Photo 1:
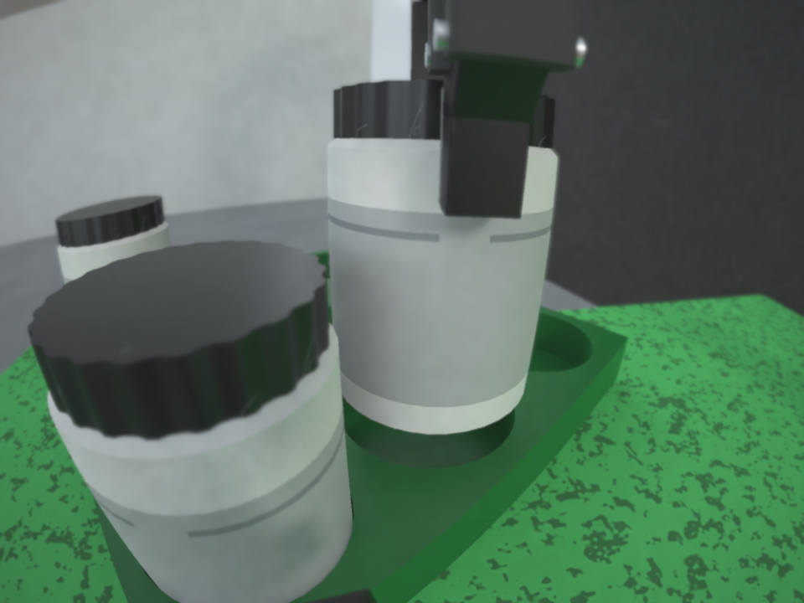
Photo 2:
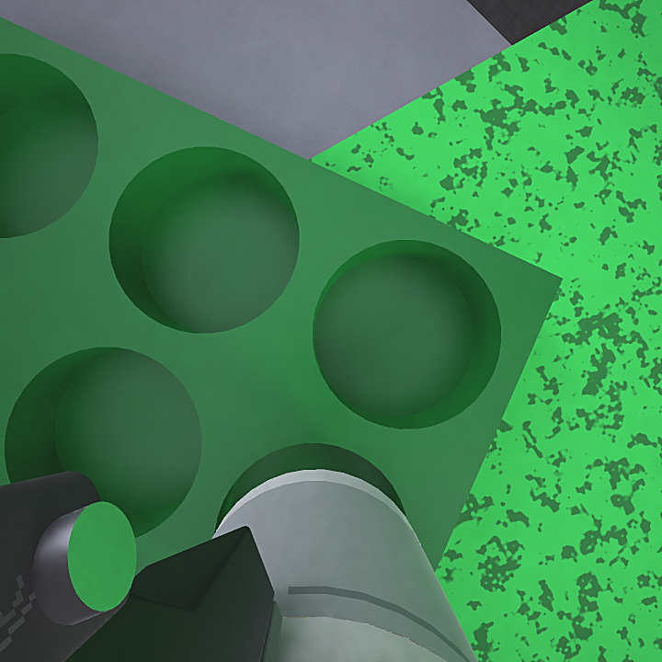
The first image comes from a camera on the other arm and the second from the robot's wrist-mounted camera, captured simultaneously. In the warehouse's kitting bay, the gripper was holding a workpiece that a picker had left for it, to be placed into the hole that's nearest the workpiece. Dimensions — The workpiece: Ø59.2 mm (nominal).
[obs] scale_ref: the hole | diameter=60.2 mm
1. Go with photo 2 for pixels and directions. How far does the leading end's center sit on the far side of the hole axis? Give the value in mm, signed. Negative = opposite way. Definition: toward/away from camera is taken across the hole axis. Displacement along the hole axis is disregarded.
2.5

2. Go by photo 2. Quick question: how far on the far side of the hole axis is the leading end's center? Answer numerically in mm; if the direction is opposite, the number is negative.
2.5
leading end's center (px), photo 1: (430, 376)
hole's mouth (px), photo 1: (427, 404)
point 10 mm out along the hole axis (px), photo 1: (428, 380)
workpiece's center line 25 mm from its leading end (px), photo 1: (435, 303)
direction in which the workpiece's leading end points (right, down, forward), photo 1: [-0.02, 0.92, 0.39]
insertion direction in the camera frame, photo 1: [-0.02, 0.92, 0.39]
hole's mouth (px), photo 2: (312, 542)
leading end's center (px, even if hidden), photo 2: (315, 577)
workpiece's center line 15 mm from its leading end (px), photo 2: (313, 617)
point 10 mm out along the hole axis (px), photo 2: (311, 560)
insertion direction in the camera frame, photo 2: [-0.02, 0.05, 1.00]
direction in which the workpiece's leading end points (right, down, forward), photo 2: [-0.02, 0.05, 1.00]
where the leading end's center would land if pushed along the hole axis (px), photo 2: (316, 550)
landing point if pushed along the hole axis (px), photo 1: (428, 409)
